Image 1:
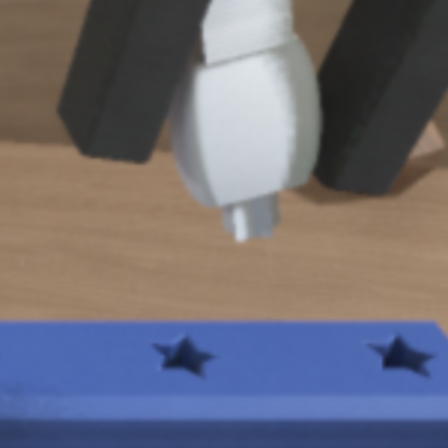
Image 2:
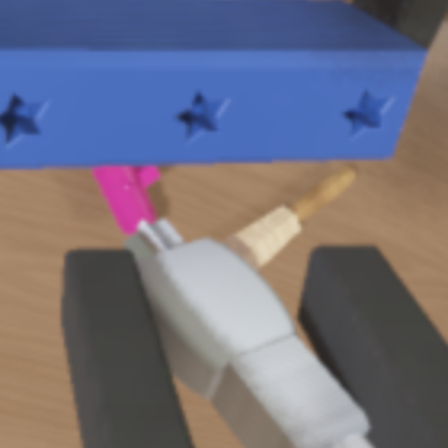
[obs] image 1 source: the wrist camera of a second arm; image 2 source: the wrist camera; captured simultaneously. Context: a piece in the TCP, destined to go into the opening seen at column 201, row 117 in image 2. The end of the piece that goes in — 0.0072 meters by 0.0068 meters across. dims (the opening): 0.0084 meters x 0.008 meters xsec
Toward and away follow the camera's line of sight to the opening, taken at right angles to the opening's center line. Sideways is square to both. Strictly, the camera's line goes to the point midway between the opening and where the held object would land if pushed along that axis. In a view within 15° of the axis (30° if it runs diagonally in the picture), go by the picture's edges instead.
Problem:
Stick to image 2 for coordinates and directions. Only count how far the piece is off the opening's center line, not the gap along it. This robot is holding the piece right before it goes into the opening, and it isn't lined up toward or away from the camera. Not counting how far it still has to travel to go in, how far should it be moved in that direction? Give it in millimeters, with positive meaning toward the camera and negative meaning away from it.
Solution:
+2.5 mm
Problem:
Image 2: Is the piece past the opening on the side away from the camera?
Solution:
Yes
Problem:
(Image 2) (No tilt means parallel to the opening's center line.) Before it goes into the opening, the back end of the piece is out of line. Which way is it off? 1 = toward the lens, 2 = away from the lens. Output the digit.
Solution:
2
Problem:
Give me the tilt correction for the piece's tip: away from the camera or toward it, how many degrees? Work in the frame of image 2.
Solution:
Away from the camera, 18°
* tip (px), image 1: (252, 231)
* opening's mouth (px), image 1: (183, 354)
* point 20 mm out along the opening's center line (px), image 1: (216, 220)
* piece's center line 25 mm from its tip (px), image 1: (235, 44)
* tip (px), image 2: (143, 235)
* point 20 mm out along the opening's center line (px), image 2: (267, 186)
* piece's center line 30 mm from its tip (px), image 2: (281, 404)
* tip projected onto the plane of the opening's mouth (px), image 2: (118, 197)
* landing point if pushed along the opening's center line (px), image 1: (235, 293)
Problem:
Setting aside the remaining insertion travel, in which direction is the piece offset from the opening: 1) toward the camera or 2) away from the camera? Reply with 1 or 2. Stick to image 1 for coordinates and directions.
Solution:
2
